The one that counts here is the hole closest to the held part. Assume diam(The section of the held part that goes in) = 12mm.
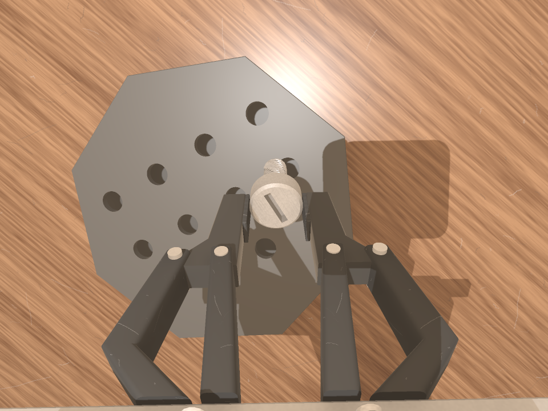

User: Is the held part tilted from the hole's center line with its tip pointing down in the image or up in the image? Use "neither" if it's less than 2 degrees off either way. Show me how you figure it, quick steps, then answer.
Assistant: Tip at (275,168)
30 mm back along its center line: (275,198)
If it were straight, that would be at (266,175)
The difference has a component of 23.6 px down in the image
At about 2.27 px/mm, that's 23.6 / 2.27 = 10.4 mm
Its tail end leans asin(10.4 / 30) = 20° that way, so its tip points up in the image
Answer: up
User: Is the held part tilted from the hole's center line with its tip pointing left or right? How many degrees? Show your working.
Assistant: Tip at (275,168)
30 mm back along its center line: (275,198)
If it were straight, that would be at (266,175)
The difference has a component of 8.6 px right
At about 2.27 px/mm, that's 8.6 / 2.27 = 3.8 mm
Its tail end leans asin(3.8 / 30) = 7° that way, so its tip points left
Answer: left, 7 degrees
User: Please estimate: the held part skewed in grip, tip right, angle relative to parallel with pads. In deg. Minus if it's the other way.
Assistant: 0
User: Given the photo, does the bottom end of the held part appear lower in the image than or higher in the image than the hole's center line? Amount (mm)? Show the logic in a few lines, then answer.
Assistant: Tip at (275,168), hole at (287,169)
Gap along the axis ≈ 11.5 mm
Pushed straight in, it lands at (277,166)
Its miss has a component of 2.7 px up in the image
Scale that way ≈ 1.82 px/mm
Offset = 2.7 / 1.82 = 1.5 mm
Answer: higher, 1.5 mm
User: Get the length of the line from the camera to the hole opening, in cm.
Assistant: 18.6 cm
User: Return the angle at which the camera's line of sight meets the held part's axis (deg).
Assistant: 26 degrees
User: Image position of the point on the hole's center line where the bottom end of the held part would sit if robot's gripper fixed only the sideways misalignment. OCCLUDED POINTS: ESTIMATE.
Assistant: (286,171)
